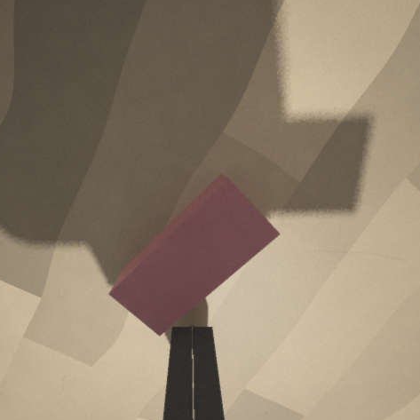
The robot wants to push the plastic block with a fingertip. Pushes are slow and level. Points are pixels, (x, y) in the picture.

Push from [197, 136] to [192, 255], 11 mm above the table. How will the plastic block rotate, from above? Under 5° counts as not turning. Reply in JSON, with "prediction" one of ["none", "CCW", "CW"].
{"prediction": "CW"}
